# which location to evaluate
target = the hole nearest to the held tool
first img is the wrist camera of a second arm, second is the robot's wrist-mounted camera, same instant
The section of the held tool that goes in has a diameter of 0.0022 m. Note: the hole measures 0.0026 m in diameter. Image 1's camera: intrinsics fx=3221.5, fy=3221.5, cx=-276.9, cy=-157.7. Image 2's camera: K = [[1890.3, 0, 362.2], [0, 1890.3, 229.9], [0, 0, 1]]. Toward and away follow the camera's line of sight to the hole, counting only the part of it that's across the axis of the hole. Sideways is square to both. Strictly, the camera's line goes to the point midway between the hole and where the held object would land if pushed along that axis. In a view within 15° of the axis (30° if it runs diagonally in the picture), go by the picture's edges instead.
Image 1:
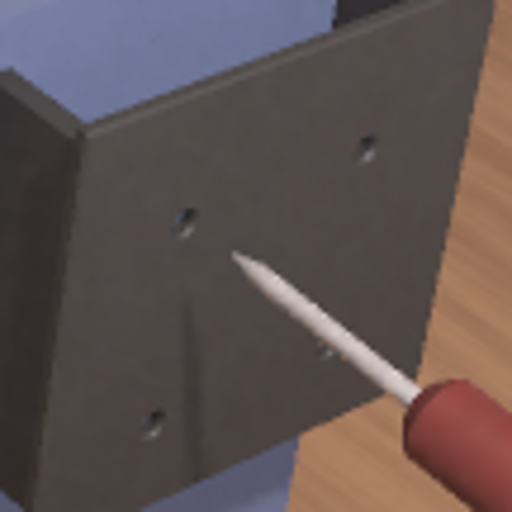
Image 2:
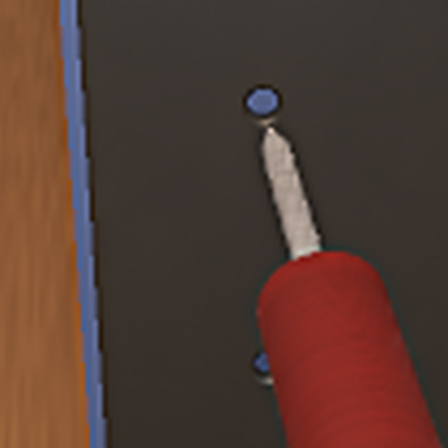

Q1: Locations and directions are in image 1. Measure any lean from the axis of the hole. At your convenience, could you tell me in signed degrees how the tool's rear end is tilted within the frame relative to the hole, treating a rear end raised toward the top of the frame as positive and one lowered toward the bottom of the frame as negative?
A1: -2°

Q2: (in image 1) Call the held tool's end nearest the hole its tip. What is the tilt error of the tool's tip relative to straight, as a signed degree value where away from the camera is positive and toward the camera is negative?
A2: -8°

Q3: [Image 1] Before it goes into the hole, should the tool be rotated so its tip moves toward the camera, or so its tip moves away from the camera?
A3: It should be rotated so its tip moves away from the camera.

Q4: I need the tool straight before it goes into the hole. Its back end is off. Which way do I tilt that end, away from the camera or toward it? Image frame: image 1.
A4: Toward the camera.
